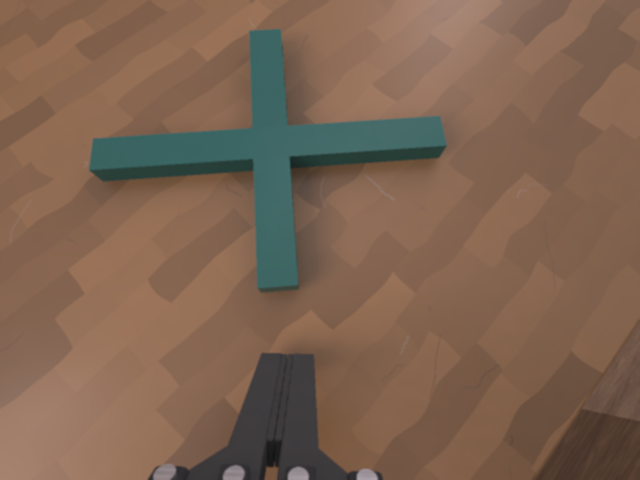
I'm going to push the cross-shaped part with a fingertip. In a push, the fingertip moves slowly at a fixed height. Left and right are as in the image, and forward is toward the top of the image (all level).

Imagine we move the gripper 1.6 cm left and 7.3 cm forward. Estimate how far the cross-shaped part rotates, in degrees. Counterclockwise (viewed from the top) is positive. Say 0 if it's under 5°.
-9
